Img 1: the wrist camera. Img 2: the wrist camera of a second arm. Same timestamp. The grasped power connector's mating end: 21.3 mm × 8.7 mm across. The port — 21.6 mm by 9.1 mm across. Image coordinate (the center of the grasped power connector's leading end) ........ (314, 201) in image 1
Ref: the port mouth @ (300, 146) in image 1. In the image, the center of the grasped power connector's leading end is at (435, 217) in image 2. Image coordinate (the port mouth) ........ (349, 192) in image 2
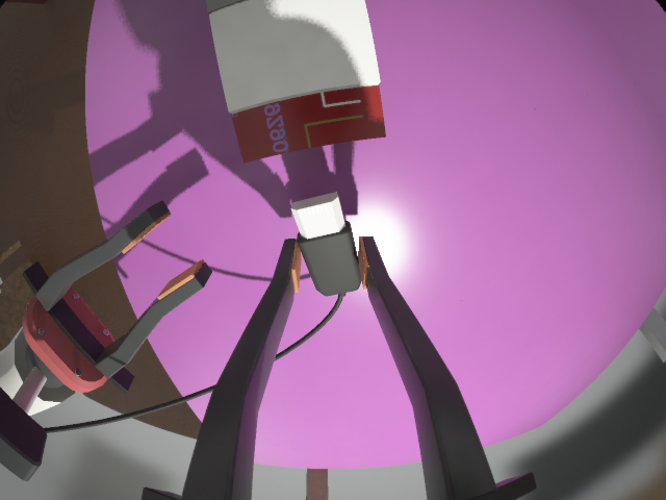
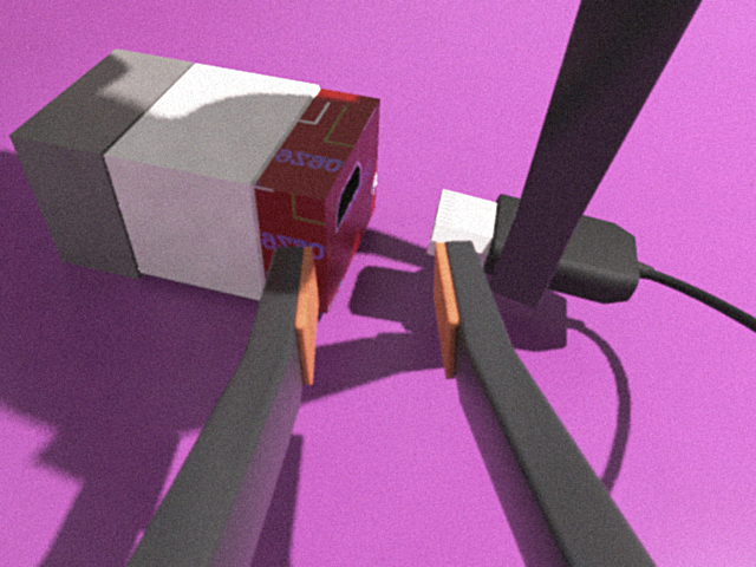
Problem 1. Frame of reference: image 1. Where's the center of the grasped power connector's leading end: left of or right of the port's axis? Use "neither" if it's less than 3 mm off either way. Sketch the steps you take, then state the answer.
Tip at (314, 201), port at (300, 146)
Gap along the axis ≈ 25.1 mm
Pushed straight in, it lands at (302, 145)
Its miss has a component of 2.1 px right
Scale that way ≈ 2.51 px/mm
Offset = 2.1 / 2.51 = 0.8 mm
Answer: neither
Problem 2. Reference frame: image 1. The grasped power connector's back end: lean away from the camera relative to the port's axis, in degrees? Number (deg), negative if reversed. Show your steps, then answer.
Tip at (314, 201)
50 mm back along its center line: (338, 280)
If it were straight, that would be at (332, 289)
The difference has a component of 6.6 px away from the camera
At about 1.14 px/mm, that's 6.6 / 1.14 = 5.8 mm
Its back end leans asin(5.8 / 50) = 7° that way, so its tip points toward the camera
Answer: +7
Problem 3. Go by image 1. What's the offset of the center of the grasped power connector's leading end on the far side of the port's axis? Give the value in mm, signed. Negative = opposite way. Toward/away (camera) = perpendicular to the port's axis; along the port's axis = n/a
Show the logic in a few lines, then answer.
Image 1: tip at (314, 201), port at (300, 146)
Image 2: tip at (435, 217), port at (349, 192)
Let g be the gap along the axis, d the offset away from image 1's camera, and s the offset to the right in image 1
s ≈ 0.8 mm
In image 1 it looks 24.6 mm out along the axis: 0.99 g - 0.11 d = 24.6
In image 2 it looks 2.0 mm across the axis (down is positive): 0.85 d - 0.53 s = 2.0
Solving: g = 25.2 mm, d = 2.9 mm
Answer: +2.9
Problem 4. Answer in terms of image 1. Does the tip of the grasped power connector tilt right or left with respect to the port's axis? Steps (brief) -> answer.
Tip at (314, 201)
50 mm back along its center line: (338, 280)
If it were straight, that would be at (332, 289)
The difference has a component of 7.7 px right
At about 1.85 px/mm, that's 7.7 / 1.85 = 4.2 mm
Its back end leans asin(4.2 / 50) = 5° that way, so its tip points left
Answer: Left
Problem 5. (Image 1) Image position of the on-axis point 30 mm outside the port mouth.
(314, 214)
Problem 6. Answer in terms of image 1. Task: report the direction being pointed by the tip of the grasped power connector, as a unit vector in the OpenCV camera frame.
[-0.23, -0.75, -0.62]
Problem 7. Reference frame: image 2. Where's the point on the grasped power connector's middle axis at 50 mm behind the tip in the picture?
(610, 262)
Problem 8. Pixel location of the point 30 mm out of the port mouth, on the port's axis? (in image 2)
(453, 213)
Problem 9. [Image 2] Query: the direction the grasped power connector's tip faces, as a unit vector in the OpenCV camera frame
[-0.97, -0.25, 0.02]
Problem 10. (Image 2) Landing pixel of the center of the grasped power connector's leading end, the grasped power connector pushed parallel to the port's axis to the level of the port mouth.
(349, 199)
